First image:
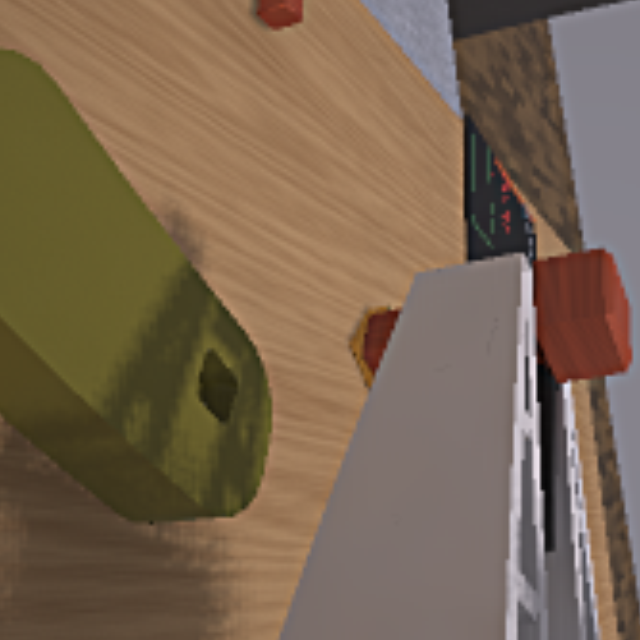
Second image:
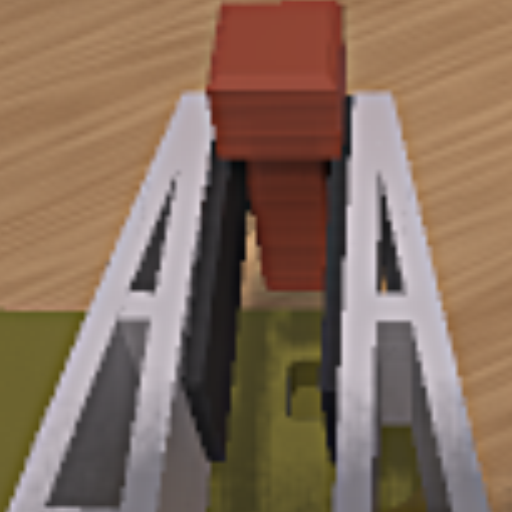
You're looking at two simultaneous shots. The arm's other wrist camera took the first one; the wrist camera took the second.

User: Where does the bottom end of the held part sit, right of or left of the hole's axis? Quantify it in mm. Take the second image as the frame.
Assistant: 0 mm
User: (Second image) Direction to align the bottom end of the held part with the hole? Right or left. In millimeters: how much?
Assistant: 0 mm
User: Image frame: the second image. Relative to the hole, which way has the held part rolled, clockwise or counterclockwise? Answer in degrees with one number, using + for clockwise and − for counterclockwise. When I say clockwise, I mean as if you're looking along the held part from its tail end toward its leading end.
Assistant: +1.4
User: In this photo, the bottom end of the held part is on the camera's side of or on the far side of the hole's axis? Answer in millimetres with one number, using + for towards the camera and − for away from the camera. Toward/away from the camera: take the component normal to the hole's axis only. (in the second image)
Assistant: -1
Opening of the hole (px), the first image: (218, 386)
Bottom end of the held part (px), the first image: (375, 351)
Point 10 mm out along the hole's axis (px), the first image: (276, 376)
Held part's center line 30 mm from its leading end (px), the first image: (597, 313)
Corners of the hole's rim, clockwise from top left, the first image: (209, 344), (240, 379), (227, 428), (195, 393)
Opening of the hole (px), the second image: (321, 388)
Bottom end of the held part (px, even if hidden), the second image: (302, 263)
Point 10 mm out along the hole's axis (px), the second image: (316, 346)
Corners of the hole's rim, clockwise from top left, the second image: (287, 359), (356, 358), (356, 418), (285, 419)
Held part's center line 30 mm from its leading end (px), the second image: (278, 62)
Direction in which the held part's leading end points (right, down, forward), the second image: [0.00, 0.64, 0.77]
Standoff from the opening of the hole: 26 mm
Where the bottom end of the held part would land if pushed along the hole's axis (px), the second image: (317, 383)
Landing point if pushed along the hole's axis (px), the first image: (217, 380)
